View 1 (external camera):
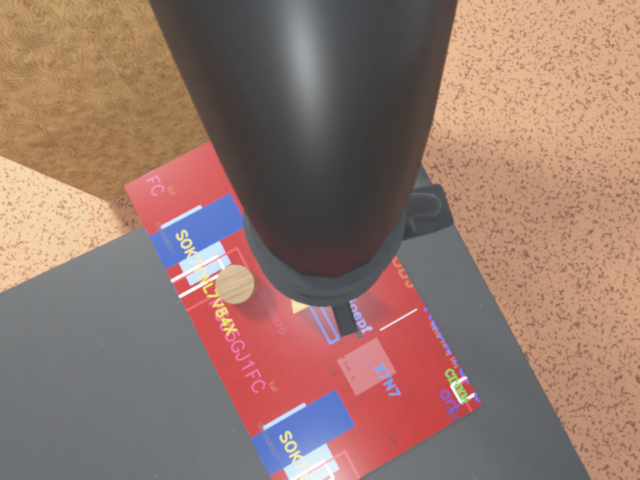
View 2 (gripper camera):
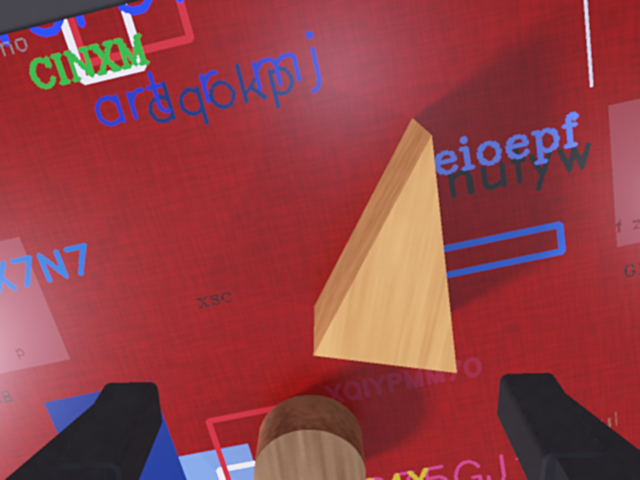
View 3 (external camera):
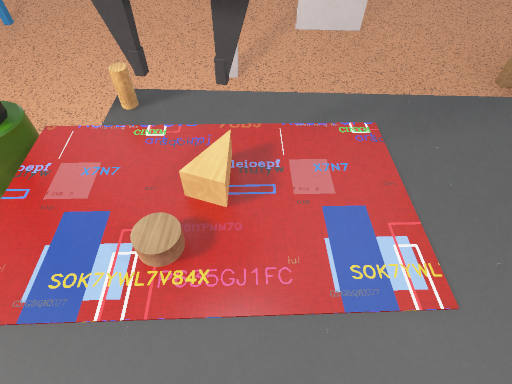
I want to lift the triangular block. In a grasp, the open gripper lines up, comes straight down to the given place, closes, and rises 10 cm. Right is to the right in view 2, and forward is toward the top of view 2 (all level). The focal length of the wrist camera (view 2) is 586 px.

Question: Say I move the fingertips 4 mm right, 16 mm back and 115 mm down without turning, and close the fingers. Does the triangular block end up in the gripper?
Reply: No.

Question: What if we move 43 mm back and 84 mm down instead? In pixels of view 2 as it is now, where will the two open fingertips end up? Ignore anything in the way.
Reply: (233, 365) and (416, 361)

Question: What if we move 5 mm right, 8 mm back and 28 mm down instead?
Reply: (215, 363) and (483, 357)
